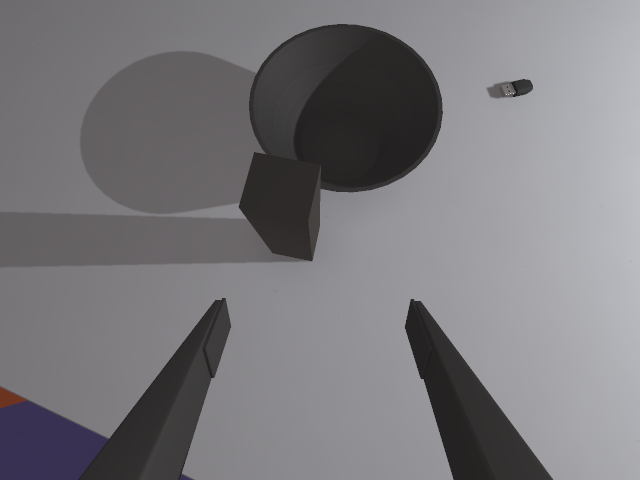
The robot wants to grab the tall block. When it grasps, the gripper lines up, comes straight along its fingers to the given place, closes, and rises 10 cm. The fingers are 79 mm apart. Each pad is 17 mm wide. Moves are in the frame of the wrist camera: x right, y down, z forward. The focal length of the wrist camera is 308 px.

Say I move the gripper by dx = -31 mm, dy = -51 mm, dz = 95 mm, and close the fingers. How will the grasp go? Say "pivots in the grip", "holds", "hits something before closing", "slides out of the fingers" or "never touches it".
holds
